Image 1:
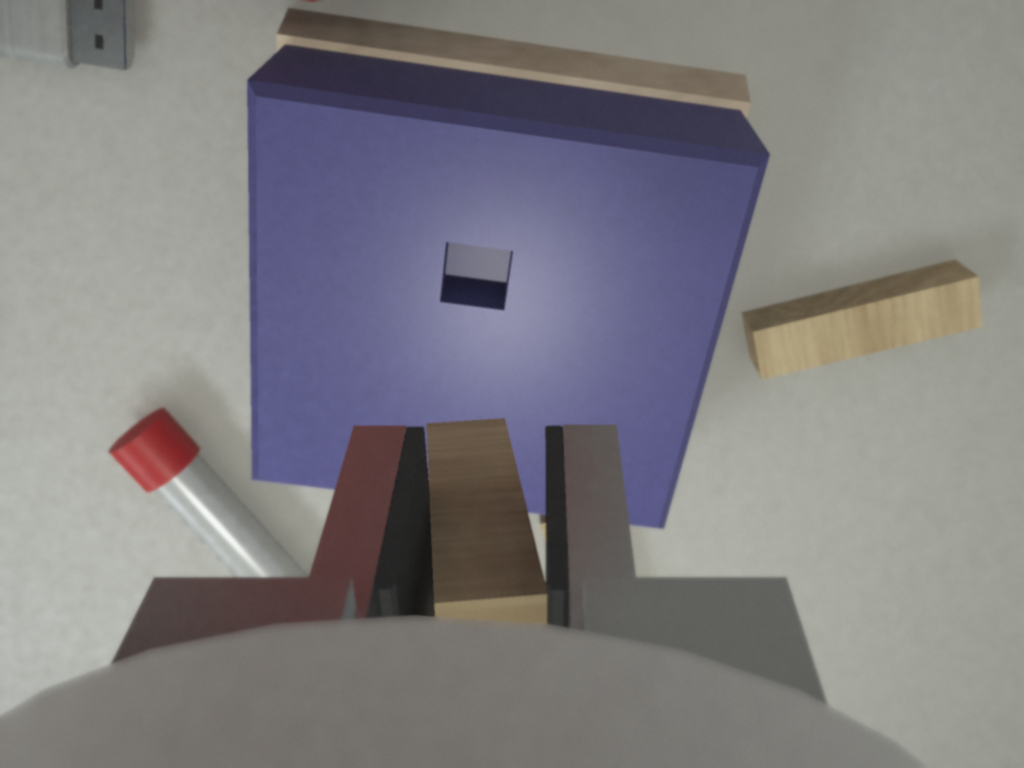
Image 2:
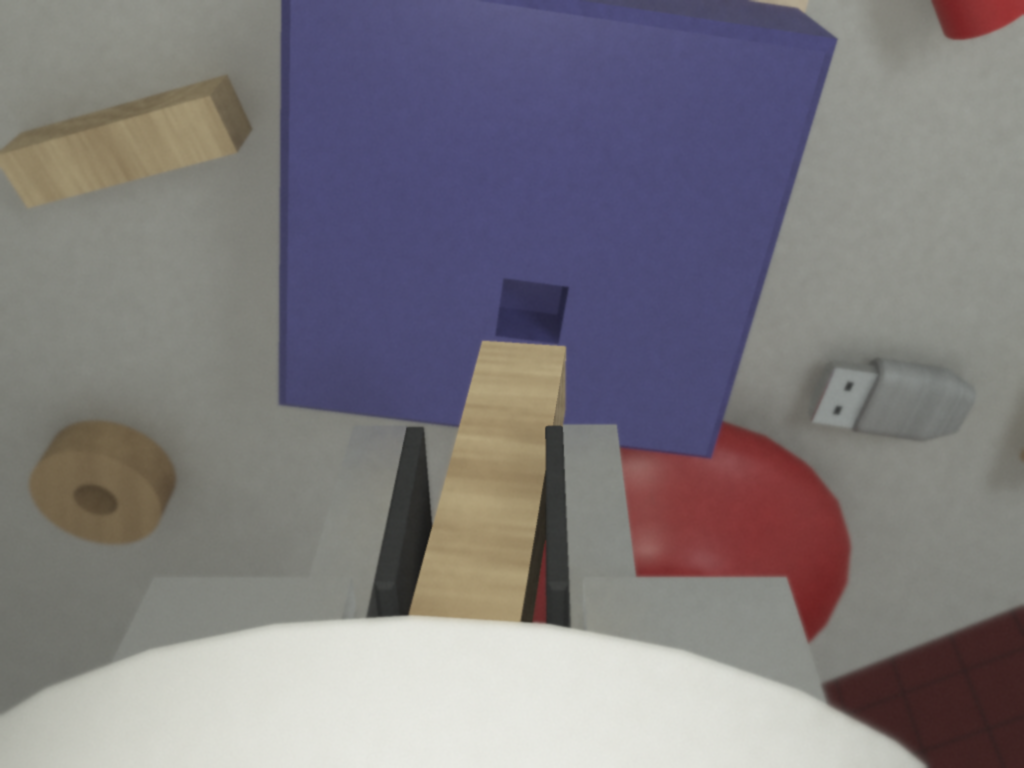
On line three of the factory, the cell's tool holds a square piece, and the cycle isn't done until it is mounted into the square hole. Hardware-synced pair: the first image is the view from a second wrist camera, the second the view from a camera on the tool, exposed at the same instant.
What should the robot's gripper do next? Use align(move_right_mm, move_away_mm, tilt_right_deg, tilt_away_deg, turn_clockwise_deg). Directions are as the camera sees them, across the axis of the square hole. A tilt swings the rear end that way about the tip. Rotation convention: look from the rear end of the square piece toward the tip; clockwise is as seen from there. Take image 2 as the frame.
align(0.8, 9.2, 7, -11, 9)
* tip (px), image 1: (467, 456)
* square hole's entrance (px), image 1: (475, 276)
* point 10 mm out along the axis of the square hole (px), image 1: (472, 305)
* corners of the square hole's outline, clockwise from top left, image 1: (446, 241), (513, 250), (504, 310), (439, 302)
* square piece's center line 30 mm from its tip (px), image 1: (484, 583)
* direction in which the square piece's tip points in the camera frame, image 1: [-0.11, -0.35, 0.93]
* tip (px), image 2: (524, 375)
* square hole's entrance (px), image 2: (531, 311)
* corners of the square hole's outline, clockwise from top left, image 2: (503, 278), (569, 286), (558, 344), (495, 336)
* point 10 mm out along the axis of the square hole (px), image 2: (531, 342)
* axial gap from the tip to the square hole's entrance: 34.9 mm
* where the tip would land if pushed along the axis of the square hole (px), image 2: (527, 258)
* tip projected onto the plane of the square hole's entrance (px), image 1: (481, 328)
